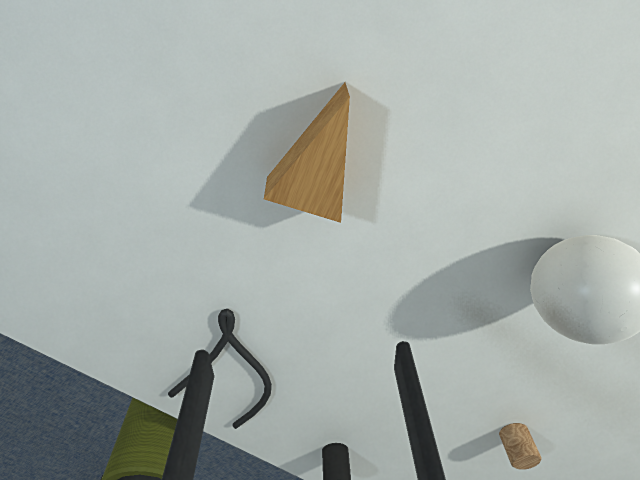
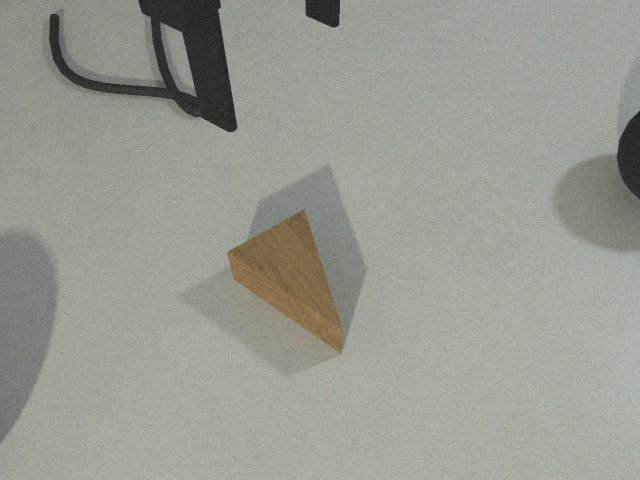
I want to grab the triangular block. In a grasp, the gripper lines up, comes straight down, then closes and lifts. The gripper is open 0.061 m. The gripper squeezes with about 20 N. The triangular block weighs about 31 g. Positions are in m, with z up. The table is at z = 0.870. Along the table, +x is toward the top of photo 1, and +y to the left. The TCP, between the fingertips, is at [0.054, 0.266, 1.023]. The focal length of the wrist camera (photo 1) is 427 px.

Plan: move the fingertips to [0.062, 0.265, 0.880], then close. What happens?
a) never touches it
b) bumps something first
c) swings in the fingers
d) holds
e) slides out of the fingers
d
